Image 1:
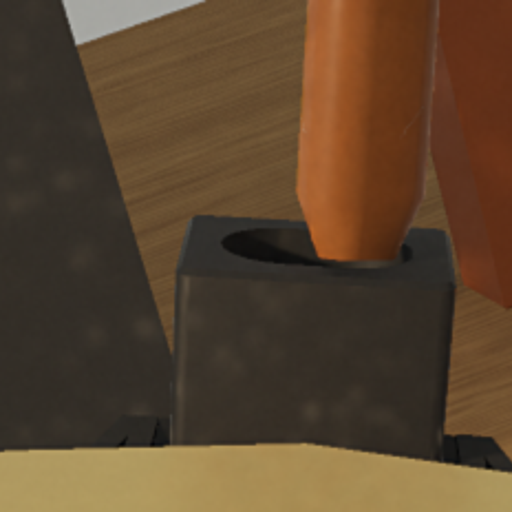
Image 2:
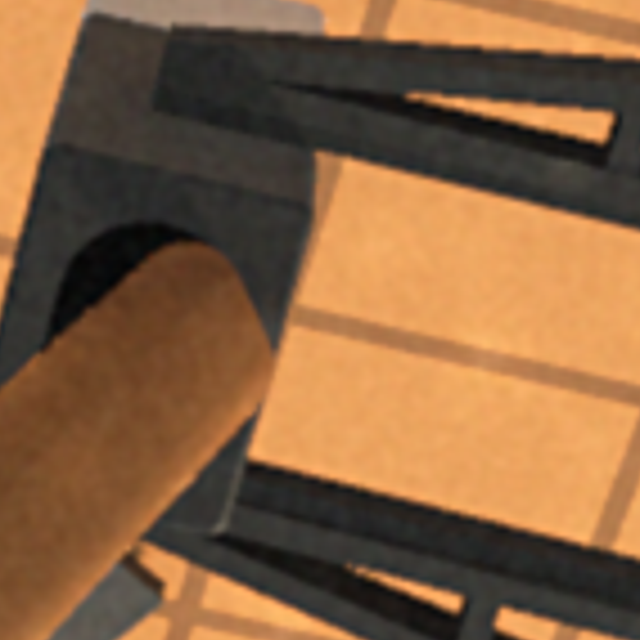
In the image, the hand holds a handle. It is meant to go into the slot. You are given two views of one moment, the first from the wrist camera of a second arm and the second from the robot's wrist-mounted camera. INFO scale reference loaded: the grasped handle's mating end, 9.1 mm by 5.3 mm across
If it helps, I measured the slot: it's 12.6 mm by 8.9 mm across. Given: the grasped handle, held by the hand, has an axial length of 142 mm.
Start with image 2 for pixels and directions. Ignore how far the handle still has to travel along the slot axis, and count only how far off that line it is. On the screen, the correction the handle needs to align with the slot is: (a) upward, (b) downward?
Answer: (b) downward

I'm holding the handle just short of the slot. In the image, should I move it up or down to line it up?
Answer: down

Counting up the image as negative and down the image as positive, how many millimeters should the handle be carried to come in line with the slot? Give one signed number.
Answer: +1.7 mm

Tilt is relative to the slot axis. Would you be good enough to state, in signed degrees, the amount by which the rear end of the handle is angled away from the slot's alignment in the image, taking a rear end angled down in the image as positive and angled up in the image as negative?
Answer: -2°

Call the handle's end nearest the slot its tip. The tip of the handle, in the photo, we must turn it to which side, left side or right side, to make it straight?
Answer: left

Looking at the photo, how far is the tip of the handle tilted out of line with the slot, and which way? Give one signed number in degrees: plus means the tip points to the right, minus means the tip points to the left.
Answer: 9°

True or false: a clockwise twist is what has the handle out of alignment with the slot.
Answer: False

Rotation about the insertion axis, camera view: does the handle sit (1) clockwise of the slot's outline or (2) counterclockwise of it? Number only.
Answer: 2

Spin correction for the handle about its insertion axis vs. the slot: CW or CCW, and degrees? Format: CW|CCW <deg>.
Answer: CW 41

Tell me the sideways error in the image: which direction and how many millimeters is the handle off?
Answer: Right, 4.2 mm

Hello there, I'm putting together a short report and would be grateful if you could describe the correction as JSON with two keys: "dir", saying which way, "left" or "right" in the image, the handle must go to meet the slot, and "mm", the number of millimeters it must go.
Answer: {"dir": "left", "mm": 4.2}
